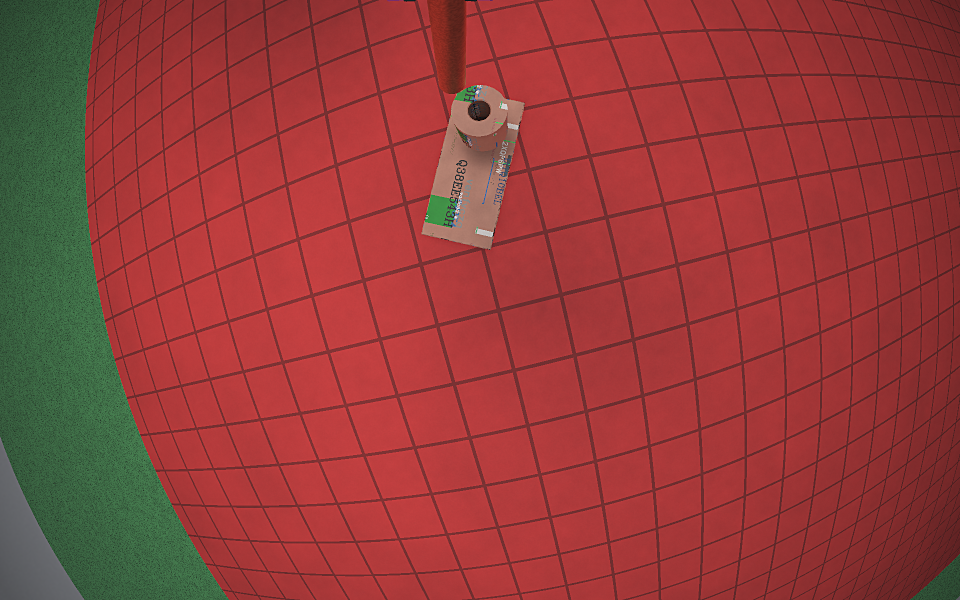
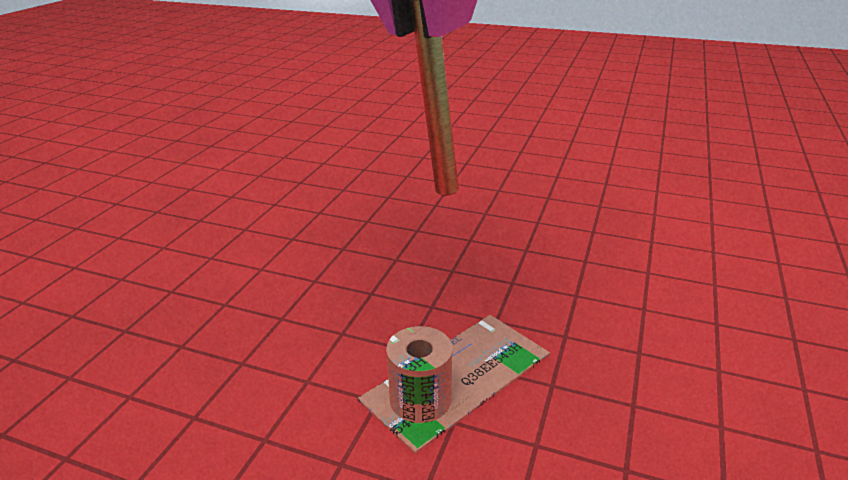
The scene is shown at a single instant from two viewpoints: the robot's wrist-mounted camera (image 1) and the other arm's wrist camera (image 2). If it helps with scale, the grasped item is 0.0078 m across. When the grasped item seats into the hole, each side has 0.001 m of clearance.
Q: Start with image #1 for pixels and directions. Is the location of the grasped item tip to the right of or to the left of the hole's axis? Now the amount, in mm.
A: left, 6 mm
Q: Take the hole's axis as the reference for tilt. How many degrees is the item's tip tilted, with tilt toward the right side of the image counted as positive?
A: -7°
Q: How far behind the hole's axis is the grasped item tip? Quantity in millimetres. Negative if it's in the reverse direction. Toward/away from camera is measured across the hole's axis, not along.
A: -12
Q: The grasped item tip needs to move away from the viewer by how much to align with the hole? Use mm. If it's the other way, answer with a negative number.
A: +12
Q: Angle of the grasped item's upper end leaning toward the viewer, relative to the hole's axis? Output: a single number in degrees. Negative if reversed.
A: -1
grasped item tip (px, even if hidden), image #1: (452, 83)
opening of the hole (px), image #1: (479, 110)
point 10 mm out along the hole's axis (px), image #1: (477, 102)
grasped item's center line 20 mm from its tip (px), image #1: (449, 48)
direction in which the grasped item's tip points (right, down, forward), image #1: [-0.03, -0.06, 1.00]
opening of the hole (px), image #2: (419, 347)
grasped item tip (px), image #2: (447, 191)
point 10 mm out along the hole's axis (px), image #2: (418, 327)
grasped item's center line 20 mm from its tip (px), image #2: (440, 135)
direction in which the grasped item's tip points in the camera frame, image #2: [0.13, 0.85, 0.51]
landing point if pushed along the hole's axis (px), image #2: (446, 331)
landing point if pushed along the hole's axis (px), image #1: (471, 139)
